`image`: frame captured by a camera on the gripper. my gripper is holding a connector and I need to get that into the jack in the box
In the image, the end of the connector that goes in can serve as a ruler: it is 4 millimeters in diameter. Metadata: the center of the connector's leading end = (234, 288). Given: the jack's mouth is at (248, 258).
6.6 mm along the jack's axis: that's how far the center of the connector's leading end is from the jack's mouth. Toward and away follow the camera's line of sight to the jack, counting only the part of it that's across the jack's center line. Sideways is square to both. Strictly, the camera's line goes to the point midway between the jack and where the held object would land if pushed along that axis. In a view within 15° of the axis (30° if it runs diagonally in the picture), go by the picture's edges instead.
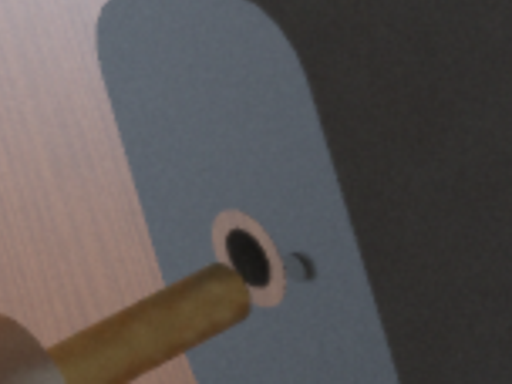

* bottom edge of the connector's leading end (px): (245, 308)
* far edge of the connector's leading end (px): (224, 293)
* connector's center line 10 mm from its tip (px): (121, 347)
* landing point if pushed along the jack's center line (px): (305, 251)
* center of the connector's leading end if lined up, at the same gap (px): (179, 293)
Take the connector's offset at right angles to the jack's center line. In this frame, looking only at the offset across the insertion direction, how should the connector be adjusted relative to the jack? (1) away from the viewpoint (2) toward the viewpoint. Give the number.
1
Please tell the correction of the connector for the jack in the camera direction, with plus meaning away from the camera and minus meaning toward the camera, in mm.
+6 mm
